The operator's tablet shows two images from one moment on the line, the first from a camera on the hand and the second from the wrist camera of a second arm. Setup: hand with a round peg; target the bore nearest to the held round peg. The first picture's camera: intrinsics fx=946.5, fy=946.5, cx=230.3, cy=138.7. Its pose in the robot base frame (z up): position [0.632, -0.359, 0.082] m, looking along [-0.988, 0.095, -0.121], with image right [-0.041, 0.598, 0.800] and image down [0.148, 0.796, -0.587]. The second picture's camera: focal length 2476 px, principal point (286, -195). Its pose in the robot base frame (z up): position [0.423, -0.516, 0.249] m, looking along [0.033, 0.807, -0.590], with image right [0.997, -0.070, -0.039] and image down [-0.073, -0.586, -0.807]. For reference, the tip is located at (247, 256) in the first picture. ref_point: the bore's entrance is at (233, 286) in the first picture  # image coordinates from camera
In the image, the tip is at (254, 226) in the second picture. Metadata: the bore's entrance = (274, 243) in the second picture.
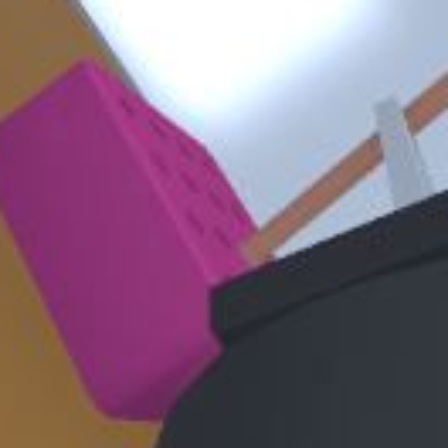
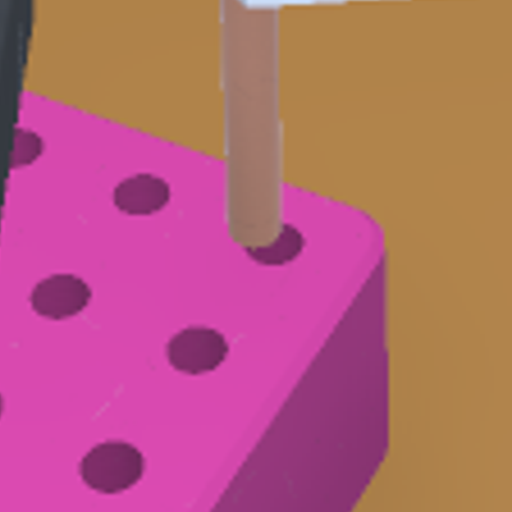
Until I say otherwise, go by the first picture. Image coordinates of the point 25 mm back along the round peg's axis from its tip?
(332, 185)

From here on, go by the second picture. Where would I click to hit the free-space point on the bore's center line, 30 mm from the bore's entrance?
(262, 51)

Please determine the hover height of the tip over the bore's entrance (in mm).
6

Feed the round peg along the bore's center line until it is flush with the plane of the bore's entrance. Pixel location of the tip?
(257, 265)

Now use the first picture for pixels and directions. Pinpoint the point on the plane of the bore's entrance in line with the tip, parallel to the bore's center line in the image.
(224, 272)

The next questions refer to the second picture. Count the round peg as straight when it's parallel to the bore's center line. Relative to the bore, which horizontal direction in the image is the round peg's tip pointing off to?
Left

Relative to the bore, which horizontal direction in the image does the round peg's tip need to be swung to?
Right

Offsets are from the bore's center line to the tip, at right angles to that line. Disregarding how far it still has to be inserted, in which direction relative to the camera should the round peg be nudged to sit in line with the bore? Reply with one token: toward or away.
away

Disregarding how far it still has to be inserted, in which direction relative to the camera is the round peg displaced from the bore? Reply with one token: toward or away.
toward

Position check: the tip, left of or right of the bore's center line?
Left

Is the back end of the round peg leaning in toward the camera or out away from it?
toward

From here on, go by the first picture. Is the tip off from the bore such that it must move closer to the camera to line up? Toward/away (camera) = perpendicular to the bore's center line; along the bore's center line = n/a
Yes
